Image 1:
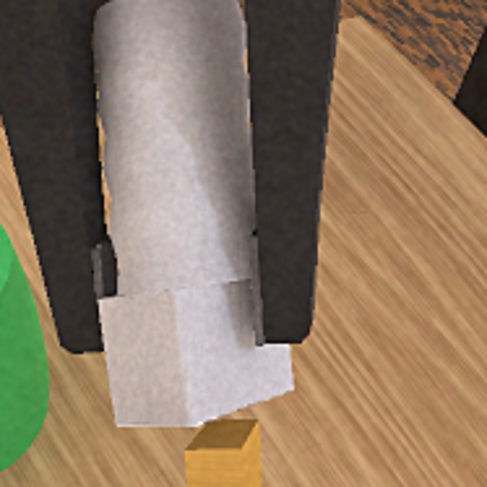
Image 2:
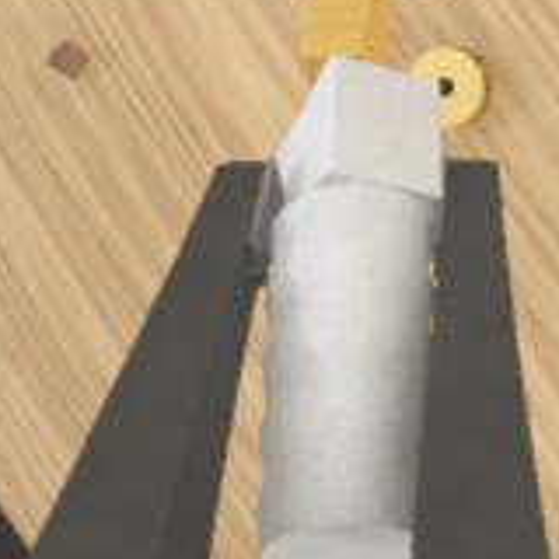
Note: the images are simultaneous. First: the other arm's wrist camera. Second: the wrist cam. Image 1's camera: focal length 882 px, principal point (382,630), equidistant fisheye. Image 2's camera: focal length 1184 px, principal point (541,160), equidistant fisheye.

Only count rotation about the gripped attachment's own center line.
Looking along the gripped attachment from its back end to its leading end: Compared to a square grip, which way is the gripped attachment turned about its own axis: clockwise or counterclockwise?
clockwise

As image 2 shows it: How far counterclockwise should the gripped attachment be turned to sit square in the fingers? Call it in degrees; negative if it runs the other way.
27.5

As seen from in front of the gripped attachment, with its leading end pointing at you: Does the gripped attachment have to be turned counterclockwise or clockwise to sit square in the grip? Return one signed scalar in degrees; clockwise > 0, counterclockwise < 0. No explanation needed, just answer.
27.5
